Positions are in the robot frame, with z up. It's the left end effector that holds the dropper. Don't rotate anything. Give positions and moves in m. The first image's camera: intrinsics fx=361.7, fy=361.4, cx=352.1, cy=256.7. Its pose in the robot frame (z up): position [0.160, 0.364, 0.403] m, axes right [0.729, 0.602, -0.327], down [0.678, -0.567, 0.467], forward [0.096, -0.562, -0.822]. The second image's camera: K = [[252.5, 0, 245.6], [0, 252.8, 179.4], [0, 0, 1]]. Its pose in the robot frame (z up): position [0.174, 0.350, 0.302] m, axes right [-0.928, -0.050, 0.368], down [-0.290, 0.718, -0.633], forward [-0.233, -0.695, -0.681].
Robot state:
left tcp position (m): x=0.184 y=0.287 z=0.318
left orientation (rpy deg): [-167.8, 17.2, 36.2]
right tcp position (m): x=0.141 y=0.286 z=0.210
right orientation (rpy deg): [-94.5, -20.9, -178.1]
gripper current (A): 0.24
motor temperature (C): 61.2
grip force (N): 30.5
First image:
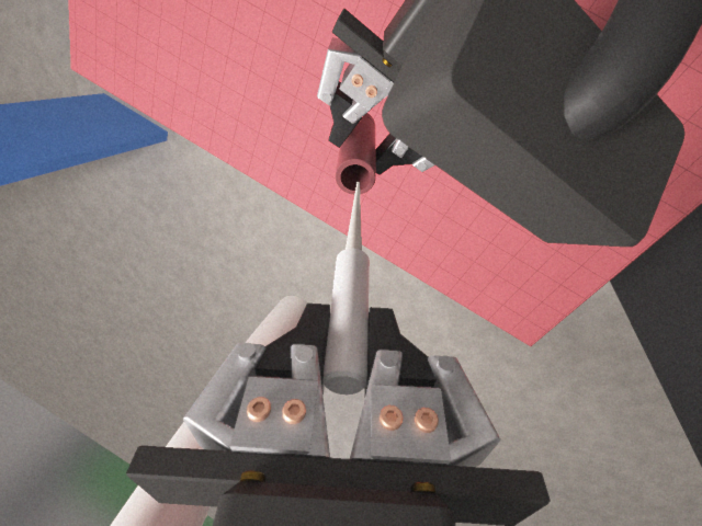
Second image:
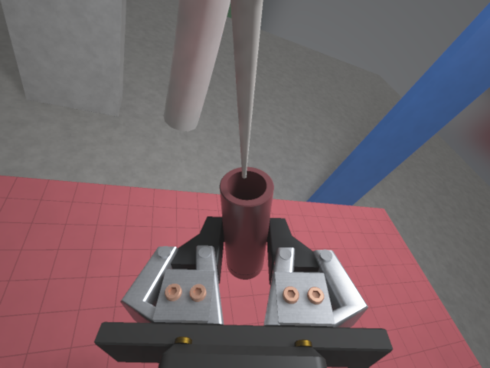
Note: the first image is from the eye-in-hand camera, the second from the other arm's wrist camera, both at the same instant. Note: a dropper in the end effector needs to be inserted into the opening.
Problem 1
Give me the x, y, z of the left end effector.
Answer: x=0.184 y=0.287 z=0.318
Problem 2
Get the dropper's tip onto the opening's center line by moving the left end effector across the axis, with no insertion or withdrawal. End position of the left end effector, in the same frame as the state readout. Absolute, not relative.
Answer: x=0.183 y=0.285 z=0.318
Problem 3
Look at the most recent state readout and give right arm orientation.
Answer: [-94.5, -20.9, -178.1]
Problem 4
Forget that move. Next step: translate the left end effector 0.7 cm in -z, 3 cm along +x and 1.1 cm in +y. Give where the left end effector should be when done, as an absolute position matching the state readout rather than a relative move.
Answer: x=0.214 y=0.298 z=0.311
